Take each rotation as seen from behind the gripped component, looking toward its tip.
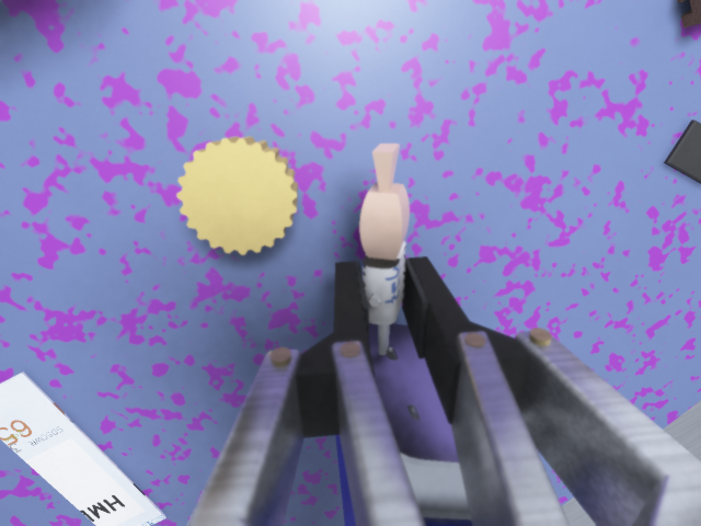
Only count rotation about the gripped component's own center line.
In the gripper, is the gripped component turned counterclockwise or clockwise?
clockwise
